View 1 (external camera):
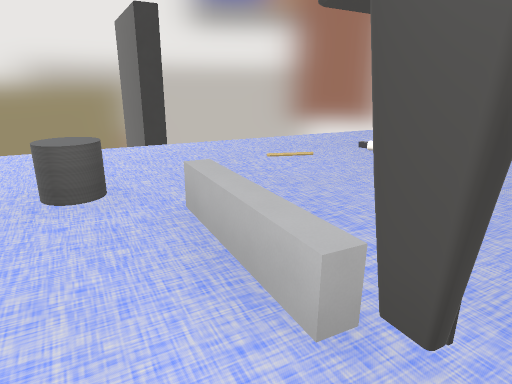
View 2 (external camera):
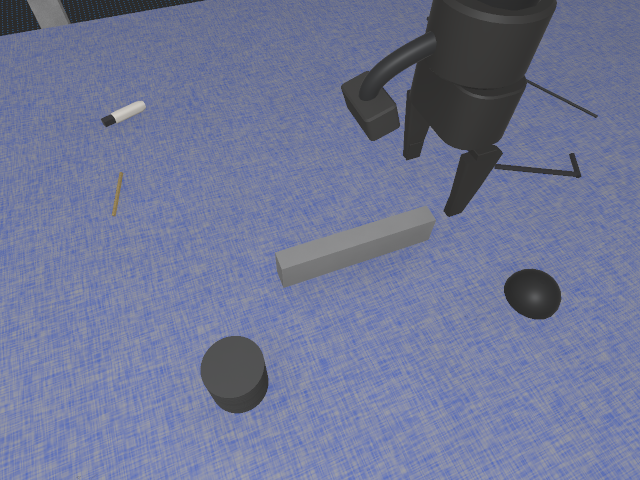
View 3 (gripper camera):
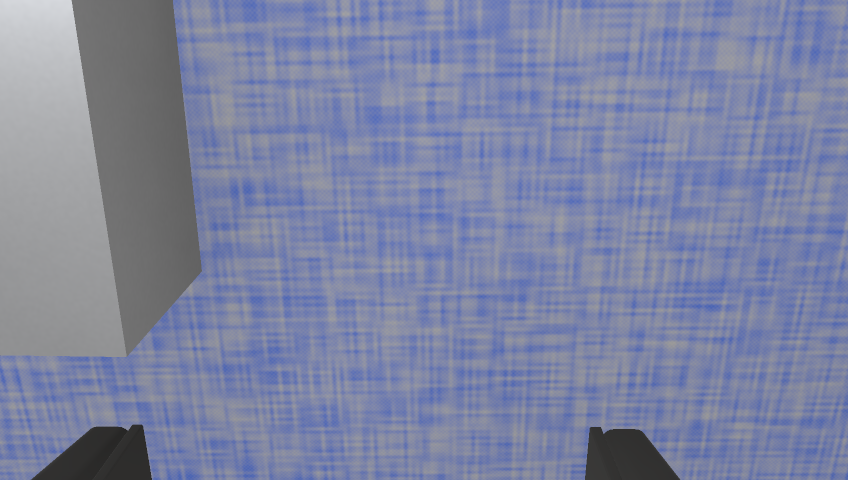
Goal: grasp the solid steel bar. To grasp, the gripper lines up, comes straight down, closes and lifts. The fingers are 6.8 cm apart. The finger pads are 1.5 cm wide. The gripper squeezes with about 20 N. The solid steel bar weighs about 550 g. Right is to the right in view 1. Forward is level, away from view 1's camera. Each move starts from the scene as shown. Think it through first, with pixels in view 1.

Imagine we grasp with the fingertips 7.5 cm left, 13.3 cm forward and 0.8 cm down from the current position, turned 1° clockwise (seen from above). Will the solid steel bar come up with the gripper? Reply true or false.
Open fingertips: (201, 192) and (294, 180)
Their height above the table: 1.1 cm
Way in: a finger hits the solid steel bar at (203, 166).
Answer: false

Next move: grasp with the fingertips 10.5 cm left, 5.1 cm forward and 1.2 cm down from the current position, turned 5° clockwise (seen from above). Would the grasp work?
Open fingertips: (95, 260) and (252, 234)
Their height above the table: 0.8 cm
Way in: a finger hits the solid steel bar at (247, 185).
Answer: No.

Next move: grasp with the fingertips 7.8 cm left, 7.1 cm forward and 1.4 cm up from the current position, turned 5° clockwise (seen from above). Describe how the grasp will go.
Open fingertips: (168, 184) and (304, 171)
Their height above the table: 3.4 cm
Way in: clear.
Between the pads: nothing. They close 0.4 cm short of it.
Answer: The fingers miss it, and close on air.

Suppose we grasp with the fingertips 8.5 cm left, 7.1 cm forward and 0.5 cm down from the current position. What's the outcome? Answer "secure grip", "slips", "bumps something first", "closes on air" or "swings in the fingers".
Open fingertips: (159, 227) and (287, 205)
Their height above the table: 1.4 cm
Way in: clear.
The fingers overlap it by 1.6 cm from their tips.
Width at the pads: 1.6 cm
Once gripped, the pads press on it head-on.
Weight: about 550 g
Center of mass: (244, 218), 0.8 cm horizontally from the middle of where it's gripped
The pads can hold that.
Answer: secure grip
